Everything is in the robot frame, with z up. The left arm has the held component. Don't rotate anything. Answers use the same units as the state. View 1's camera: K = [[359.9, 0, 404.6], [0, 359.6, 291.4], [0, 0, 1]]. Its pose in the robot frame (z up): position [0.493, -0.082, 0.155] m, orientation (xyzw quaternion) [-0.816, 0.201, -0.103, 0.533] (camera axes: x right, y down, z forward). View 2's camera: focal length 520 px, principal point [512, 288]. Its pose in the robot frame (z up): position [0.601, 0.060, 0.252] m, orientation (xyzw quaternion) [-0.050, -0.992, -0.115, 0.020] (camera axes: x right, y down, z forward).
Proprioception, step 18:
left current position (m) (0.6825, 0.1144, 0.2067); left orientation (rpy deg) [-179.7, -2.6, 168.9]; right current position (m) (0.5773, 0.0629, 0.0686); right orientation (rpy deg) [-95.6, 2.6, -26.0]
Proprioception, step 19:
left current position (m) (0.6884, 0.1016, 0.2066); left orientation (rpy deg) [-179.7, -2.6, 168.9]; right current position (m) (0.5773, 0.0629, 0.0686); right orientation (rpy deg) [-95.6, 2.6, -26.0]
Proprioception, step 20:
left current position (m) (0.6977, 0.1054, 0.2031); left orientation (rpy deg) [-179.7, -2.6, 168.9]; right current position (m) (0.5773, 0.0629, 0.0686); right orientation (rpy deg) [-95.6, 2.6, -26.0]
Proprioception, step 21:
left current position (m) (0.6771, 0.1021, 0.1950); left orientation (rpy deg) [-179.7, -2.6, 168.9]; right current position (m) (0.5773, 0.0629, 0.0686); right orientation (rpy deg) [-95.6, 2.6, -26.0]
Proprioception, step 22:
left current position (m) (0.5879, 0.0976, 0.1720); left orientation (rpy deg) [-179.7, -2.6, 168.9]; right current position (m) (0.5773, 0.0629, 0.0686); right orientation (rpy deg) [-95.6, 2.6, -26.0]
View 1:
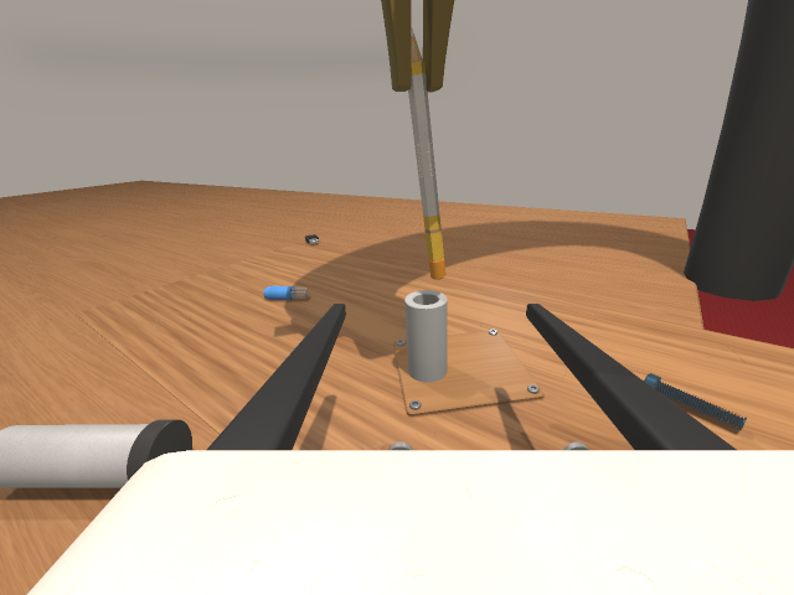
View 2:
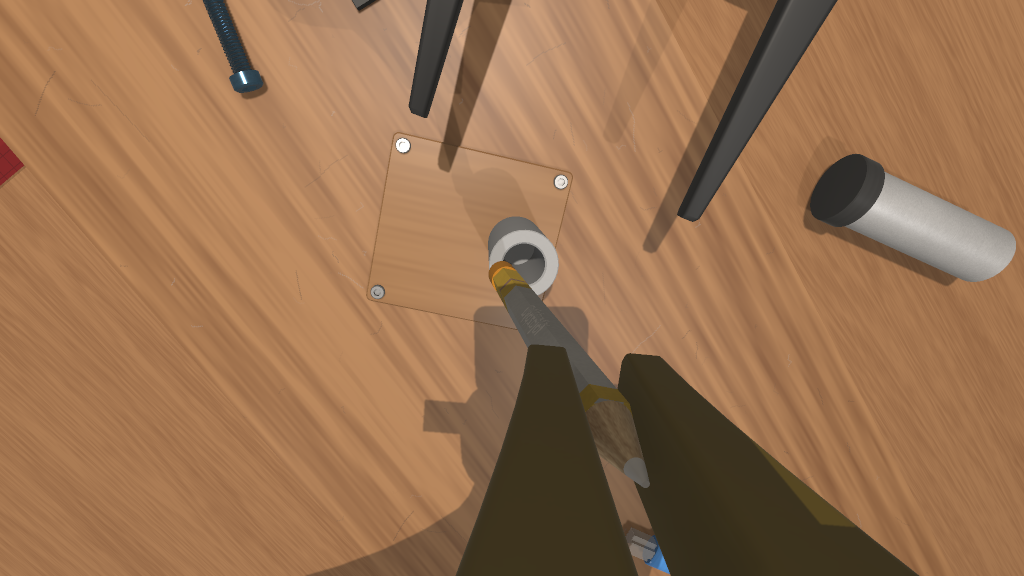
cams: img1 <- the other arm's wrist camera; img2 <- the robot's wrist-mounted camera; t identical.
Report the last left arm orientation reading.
[-179.7, -2.6, 168.9]
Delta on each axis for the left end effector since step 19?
(-0.1005, -0.0040, -0.0346)
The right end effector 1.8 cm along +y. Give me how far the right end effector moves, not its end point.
(0.0000, 0.0180, 0.0000)
